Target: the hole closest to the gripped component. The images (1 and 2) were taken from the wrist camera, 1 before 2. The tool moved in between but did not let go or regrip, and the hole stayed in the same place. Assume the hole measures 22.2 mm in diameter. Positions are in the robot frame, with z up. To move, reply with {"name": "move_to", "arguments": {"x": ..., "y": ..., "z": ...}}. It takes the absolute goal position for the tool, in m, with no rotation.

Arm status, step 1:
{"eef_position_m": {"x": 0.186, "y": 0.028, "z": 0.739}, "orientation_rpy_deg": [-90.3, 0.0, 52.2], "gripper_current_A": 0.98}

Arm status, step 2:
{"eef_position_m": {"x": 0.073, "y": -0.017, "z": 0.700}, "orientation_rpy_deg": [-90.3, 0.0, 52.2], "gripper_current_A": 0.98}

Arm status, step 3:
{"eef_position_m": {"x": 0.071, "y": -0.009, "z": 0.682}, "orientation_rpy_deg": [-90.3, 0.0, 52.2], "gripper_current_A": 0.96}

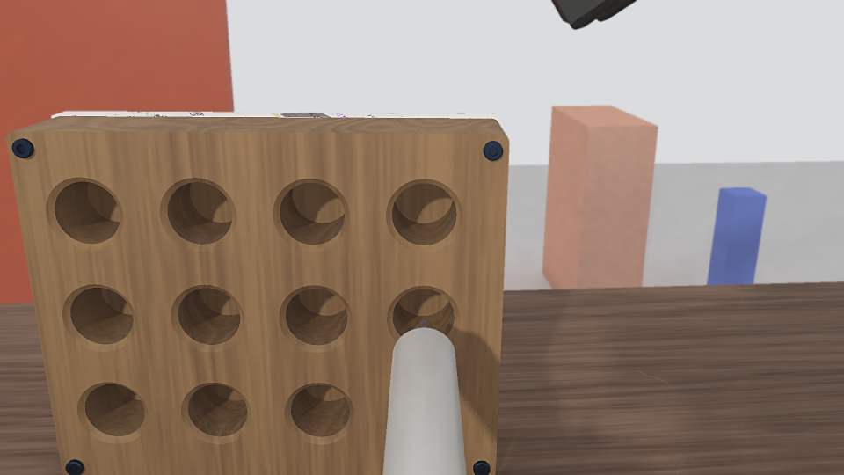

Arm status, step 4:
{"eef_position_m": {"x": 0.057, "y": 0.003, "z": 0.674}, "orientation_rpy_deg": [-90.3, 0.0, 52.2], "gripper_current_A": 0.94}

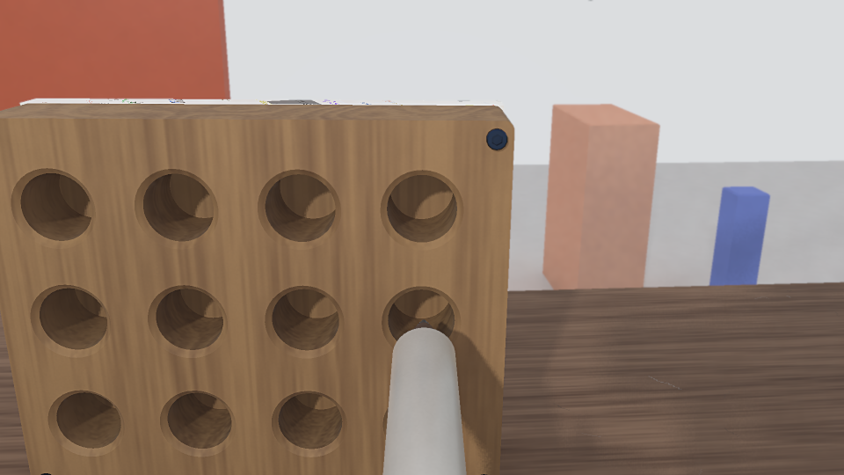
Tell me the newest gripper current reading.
0.94 A

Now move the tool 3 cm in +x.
{"name": "move_to", "arguments": {"x": 0.087, "y": 0.003, "z": 0.674}}
